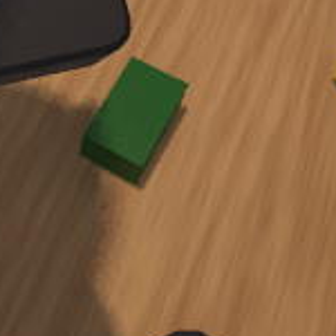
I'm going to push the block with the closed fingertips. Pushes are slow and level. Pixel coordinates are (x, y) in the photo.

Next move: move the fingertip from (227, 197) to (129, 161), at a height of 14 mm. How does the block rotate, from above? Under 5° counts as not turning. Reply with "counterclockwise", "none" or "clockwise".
clockwise
